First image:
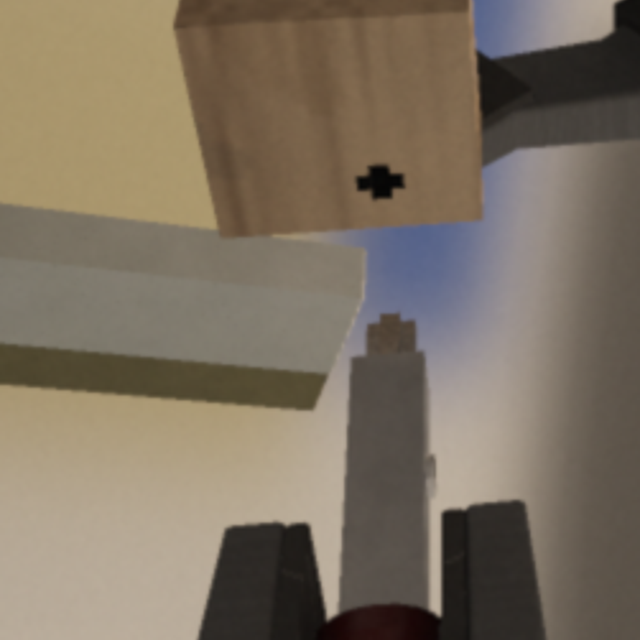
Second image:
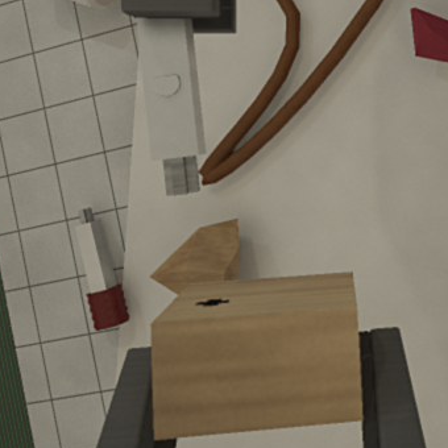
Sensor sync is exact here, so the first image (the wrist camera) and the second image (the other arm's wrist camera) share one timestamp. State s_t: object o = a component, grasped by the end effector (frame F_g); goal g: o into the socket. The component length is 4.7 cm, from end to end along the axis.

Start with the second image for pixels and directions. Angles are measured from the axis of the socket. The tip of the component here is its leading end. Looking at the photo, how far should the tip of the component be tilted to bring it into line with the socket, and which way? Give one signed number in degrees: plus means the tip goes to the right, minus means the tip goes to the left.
-4°
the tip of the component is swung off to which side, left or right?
right
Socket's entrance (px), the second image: [212, 302]
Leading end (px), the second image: [183, 193]
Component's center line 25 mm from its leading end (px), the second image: [166, 33]
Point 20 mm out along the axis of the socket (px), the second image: [207, 173]
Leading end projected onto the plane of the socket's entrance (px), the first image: [396, 205]
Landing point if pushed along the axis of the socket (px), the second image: [187, 306]
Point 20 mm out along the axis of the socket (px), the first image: [373, 327]
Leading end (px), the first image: [392, 327]
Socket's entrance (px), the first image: [380, 182]
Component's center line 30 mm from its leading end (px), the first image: [384, 620]
